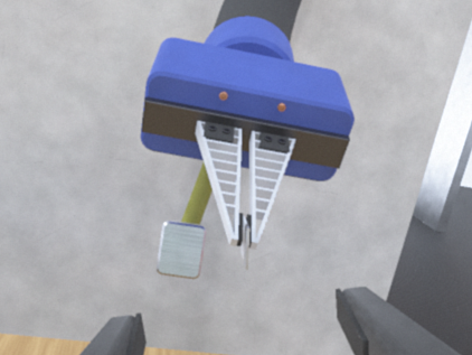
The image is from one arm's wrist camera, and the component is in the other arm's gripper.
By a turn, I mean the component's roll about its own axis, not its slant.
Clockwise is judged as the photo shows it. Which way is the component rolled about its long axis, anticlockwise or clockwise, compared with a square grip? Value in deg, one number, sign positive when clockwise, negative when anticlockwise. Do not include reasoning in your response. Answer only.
-8.7
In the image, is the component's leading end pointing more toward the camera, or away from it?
Toward
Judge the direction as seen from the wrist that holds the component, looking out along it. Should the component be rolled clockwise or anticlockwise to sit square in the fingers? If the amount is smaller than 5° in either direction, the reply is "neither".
Anticlockwise
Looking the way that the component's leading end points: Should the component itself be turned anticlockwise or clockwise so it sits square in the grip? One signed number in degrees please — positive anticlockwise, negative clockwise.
8.7
